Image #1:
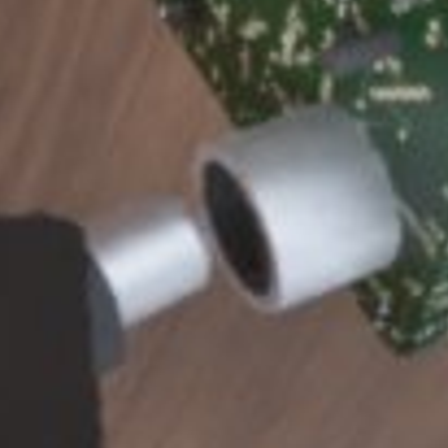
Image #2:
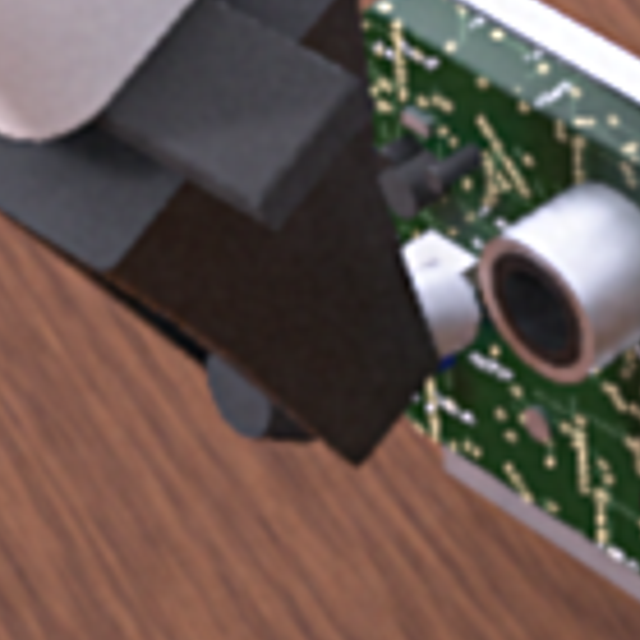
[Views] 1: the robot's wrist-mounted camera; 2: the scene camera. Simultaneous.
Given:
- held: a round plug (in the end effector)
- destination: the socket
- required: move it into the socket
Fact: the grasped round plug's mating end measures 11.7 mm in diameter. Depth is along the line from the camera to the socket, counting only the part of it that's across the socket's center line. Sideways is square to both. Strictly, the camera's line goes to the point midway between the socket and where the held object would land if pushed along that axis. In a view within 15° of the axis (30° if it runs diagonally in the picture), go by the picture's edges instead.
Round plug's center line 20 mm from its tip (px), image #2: [335, 350]
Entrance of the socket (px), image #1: [235, 229]
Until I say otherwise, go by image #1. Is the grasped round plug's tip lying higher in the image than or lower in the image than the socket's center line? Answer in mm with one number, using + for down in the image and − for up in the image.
-1.4
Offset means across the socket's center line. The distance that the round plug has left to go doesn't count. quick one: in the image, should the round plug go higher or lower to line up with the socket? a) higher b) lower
b
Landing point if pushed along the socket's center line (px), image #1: [249, 211]
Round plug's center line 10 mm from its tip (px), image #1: [108, 273]
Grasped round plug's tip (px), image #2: [457, 299]
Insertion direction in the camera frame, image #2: [0.67, -0.47, 0.58]
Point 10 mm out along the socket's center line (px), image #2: [479, 348]
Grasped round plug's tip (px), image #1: [187, 233]
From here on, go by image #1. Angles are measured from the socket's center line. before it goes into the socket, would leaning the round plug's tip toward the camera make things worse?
no
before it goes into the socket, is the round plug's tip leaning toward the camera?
no
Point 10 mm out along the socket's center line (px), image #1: [153, 258]
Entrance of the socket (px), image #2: [536, 310]
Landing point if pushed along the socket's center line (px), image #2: [499, 272]
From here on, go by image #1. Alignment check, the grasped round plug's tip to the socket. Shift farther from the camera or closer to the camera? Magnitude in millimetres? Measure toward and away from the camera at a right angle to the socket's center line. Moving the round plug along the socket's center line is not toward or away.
7.1 mm farther
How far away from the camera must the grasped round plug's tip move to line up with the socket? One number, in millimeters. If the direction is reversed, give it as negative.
7.1
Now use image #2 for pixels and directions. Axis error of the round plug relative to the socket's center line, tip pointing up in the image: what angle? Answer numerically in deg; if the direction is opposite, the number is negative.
-9
